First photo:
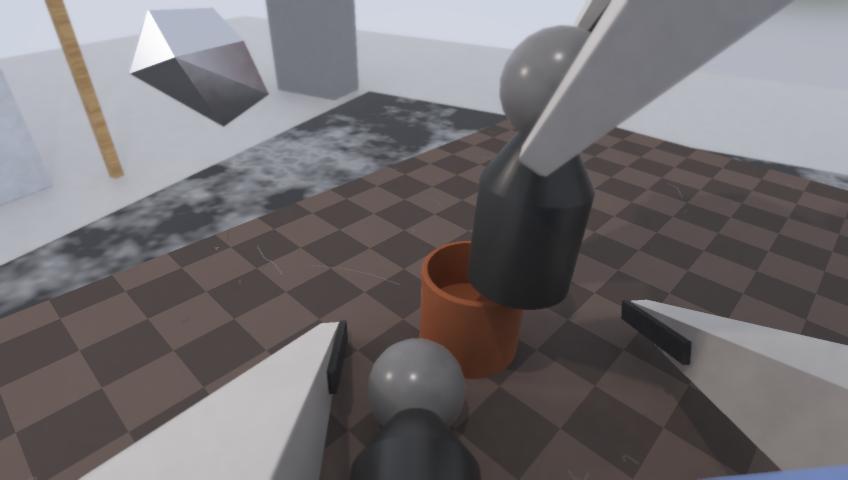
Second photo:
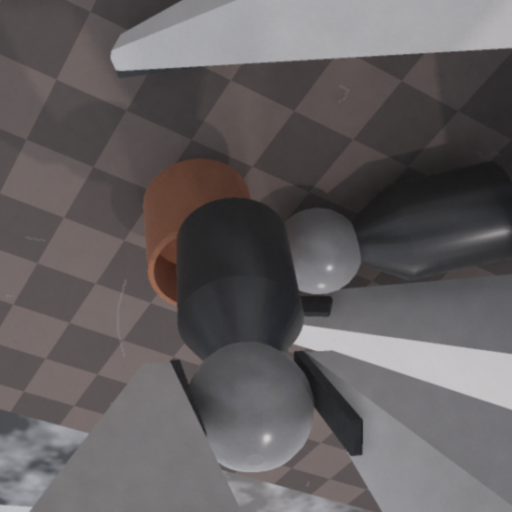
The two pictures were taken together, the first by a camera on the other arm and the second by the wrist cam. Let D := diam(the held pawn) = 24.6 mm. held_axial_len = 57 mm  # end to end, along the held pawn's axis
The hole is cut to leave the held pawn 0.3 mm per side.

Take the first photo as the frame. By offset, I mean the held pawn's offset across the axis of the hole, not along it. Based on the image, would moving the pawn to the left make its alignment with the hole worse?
No
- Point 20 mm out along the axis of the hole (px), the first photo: [482, 201]
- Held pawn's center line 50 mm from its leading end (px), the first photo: [560, 64]
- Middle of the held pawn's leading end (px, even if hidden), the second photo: [231, 241]
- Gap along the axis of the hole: 2.7 mm
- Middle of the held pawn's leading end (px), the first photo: [516, 279]
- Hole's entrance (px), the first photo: [475, 269]
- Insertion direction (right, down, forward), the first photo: [-0.03, 0.83, 0.55]
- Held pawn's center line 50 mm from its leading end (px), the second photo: [251, 425]
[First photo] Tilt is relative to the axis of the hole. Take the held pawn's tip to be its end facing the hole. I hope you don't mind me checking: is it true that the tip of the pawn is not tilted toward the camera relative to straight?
No
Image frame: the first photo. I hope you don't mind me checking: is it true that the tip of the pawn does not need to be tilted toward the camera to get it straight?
Yes
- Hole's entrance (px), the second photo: [207, 269]
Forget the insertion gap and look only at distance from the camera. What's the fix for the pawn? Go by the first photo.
Move it away from the camera.
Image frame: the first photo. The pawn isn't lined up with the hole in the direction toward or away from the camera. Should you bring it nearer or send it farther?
Farther
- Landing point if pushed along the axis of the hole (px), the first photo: [515, 288]
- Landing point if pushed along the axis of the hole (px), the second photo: [229, 233]
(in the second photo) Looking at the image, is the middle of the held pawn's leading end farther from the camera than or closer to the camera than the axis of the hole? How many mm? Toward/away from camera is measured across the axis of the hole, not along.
Closer, 9.6 mm
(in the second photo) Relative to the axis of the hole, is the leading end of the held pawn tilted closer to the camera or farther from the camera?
Farther
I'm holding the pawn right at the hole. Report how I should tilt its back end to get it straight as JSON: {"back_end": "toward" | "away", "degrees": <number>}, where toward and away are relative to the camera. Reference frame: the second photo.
{"back_end": "away", "degrees": 2}
